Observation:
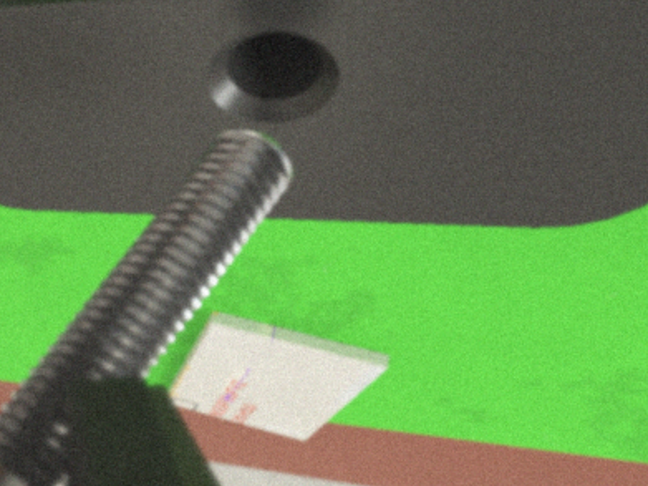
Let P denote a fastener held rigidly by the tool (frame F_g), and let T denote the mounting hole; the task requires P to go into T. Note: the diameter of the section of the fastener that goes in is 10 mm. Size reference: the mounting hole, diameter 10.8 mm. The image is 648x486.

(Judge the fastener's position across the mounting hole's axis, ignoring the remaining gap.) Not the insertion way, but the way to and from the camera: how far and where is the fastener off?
1 mm too far from the camera
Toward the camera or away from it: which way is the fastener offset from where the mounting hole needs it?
Away
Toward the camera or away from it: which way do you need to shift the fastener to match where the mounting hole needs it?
Toward
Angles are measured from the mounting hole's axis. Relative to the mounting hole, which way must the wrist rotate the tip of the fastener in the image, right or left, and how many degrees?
Left, 20 degrees
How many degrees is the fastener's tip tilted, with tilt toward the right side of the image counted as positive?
20°
